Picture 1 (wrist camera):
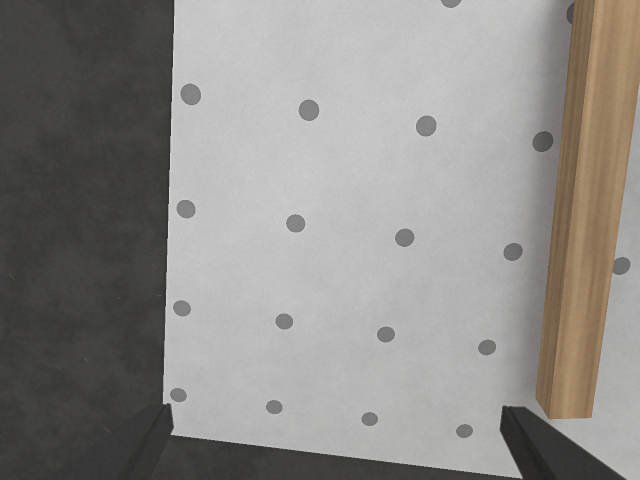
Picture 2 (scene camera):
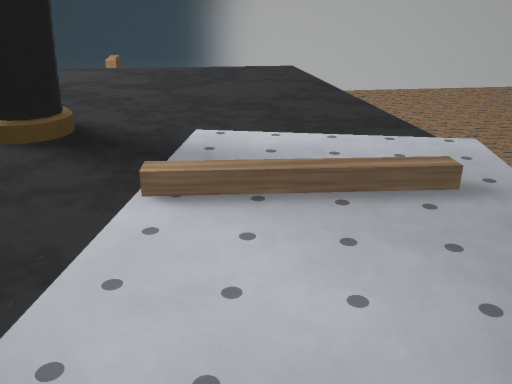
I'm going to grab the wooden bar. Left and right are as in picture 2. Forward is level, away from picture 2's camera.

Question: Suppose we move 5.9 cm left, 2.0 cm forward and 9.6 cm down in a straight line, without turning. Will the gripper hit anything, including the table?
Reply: No.
